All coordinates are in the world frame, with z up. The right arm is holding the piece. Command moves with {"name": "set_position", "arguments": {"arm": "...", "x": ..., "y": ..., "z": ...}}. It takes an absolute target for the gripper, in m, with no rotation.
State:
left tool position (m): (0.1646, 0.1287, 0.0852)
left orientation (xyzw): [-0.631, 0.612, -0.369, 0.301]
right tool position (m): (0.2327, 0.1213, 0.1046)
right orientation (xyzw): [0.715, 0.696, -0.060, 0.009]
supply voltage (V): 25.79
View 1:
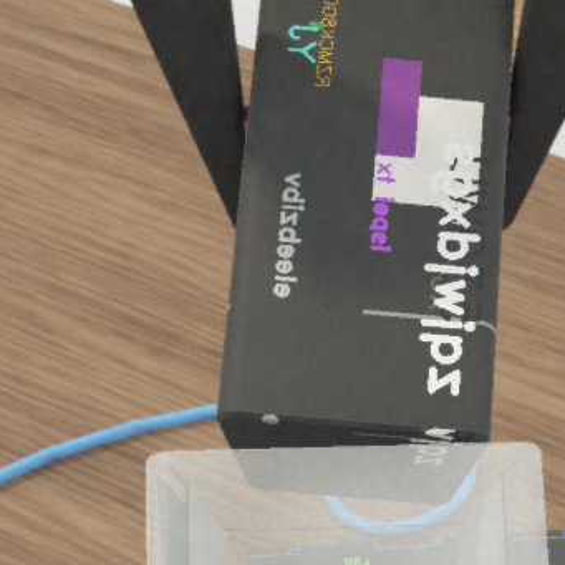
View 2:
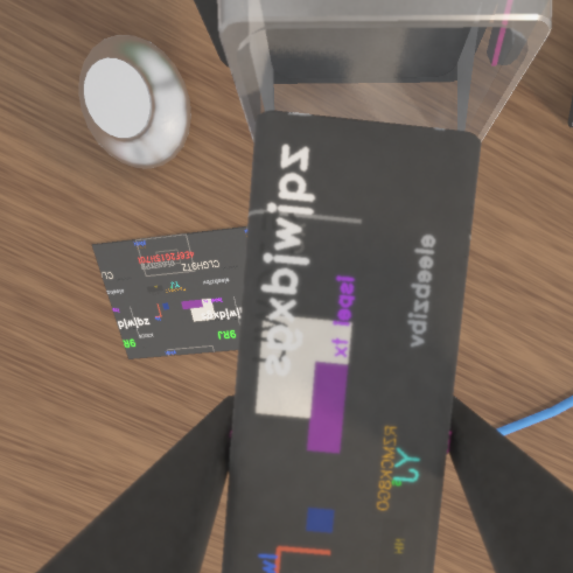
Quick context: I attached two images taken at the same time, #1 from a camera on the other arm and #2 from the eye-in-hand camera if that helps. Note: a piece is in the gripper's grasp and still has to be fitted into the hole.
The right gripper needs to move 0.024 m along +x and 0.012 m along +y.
{"name": "set_position", "arguments": {"arm": "right", "x": 0.2567, "y": 0.1333, "z": 0.1046}}
